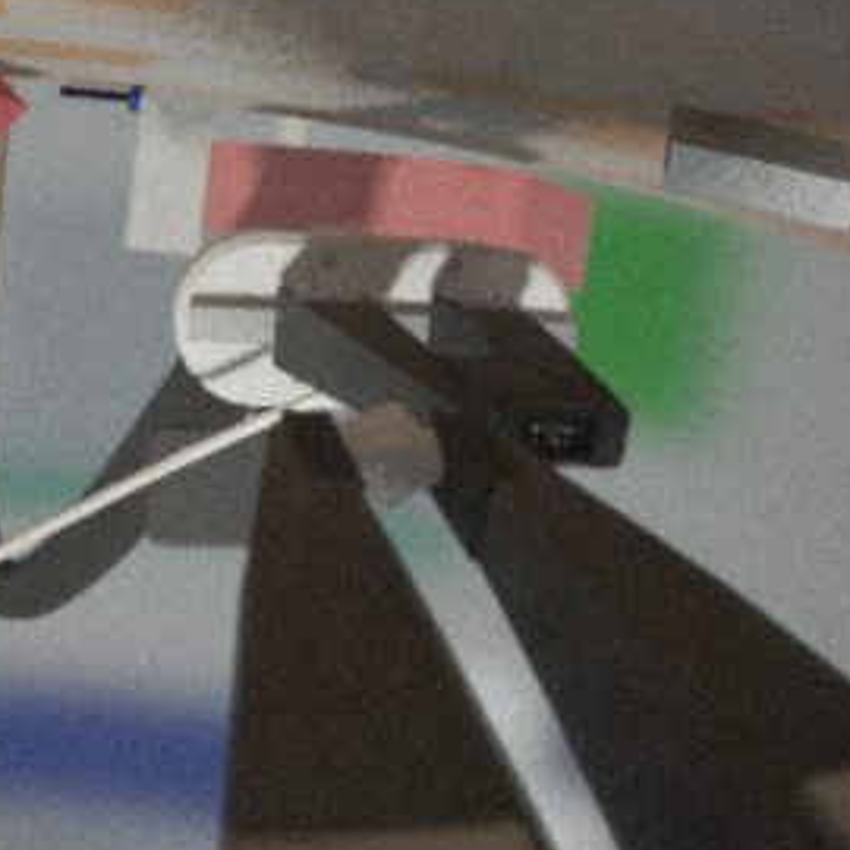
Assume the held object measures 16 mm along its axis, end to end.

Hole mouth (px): (560, 438)
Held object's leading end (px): (363, 434)
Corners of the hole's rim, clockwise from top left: (525, 416), (600, 418), (593, 460), (519, 459)
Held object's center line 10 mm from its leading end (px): (379, 458)

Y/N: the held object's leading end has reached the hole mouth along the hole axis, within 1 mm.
Yes
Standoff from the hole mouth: 0.4 mm
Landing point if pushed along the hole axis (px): (362, 433)

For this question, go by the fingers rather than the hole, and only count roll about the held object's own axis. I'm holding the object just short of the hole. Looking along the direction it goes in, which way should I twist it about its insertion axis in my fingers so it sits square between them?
Clockwise

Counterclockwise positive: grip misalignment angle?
+23.5°

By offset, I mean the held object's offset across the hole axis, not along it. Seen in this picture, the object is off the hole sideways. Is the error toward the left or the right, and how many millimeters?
Toward the left, 32.6 mm

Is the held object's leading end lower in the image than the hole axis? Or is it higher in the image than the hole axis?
Higher

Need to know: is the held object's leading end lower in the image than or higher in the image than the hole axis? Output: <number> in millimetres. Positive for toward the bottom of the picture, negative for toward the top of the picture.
-0.9

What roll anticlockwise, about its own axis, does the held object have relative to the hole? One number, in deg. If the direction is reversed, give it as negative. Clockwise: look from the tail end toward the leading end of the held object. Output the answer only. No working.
+23.5

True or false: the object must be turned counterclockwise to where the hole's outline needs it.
False
